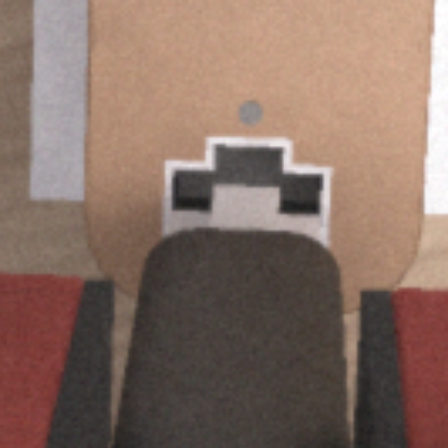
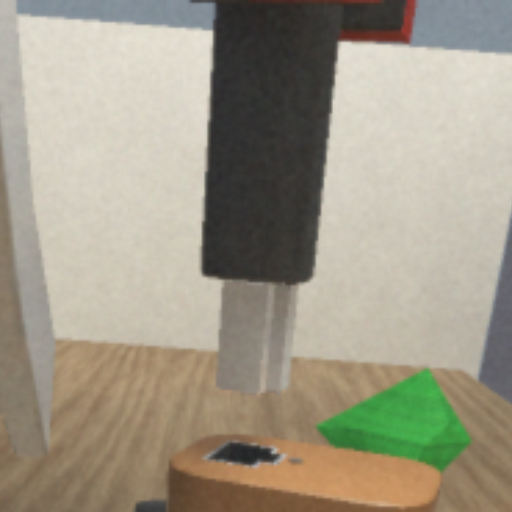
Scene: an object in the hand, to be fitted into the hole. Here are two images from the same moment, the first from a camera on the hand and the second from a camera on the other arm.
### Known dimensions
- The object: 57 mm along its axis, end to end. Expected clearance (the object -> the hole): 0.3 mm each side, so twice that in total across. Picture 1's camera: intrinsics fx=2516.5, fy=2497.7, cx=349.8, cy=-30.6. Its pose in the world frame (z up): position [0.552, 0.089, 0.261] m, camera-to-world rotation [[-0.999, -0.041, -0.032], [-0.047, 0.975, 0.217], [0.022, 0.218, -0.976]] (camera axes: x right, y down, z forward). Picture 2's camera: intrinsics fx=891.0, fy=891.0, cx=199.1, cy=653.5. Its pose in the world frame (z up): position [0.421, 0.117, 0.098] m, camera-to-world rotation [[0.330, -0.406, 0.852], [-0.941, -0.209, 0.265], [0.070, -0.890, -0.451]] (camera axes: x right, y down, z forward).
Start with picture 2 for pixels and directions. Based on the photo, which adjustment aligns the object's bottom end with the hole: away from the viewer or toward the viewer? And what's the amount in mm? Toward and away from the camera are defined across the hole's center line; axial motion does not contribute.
0.0 mm
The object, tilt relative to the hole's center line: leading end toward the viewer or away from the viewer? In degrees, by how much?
toward, 0.2 degrees
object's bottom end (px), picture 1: (244,252)
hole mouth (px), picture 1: (246,213)
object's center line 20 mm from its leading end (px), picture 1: (238,347)
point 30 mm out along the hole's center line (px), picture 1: (238,345)
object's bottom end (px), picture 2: (248,387)
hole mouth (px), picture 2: (241,453)
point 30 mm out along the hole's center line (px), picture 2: (261,240)
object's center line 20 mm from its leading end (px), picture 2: (260,240)
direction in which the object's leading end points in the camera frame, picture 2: [-0.06, 0.89, 0.45]
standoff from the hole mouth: 10.0 mm
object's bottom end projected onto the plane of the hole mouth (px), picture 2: (242,453)
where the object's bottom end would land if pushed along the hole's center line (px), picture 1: (246,212)
